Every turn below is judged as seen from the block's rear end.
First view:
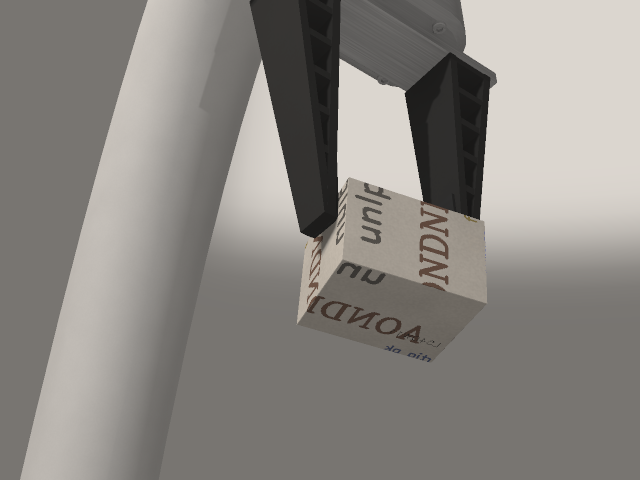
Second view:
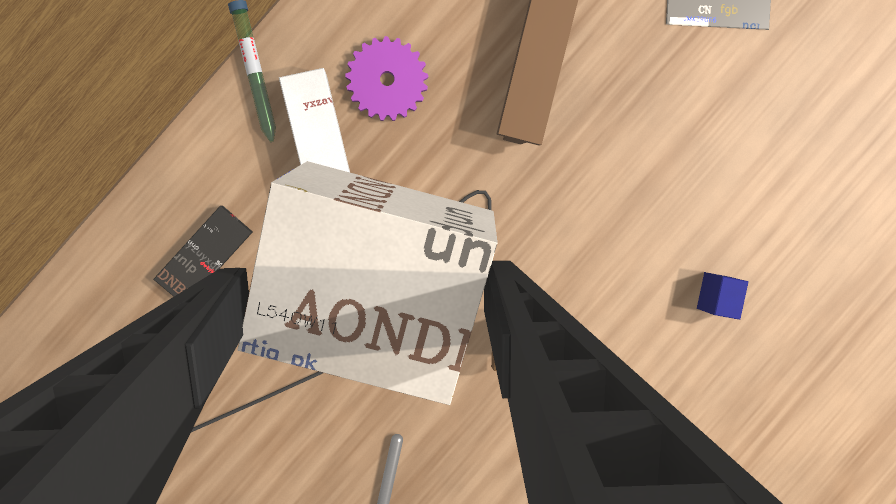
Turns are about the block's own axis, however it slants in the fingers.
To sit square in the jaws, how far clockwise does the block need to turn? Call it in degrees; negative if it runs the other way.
-15.9

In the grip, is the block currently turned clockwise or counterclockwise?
Clockwise

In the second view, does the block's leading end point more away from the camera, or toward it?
Away
